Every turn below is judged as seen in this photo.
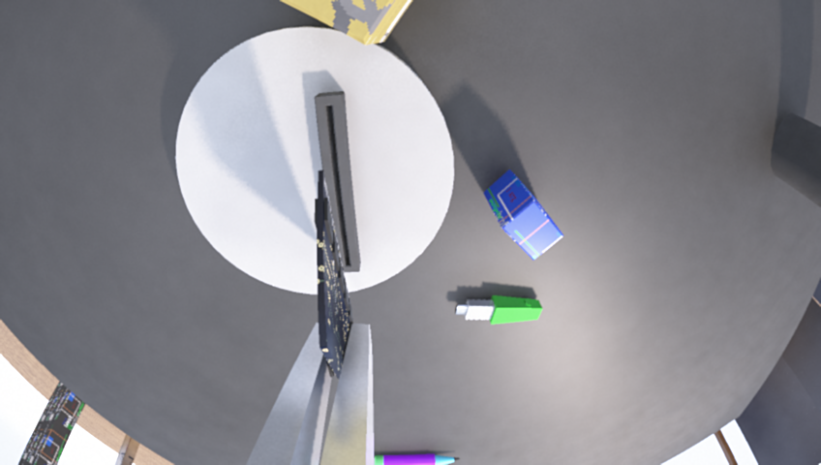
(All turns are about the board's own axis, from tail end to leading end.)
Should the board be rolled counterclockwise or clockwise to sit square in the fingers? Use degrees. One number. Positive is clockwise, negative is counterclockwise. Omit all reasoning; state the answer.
-2
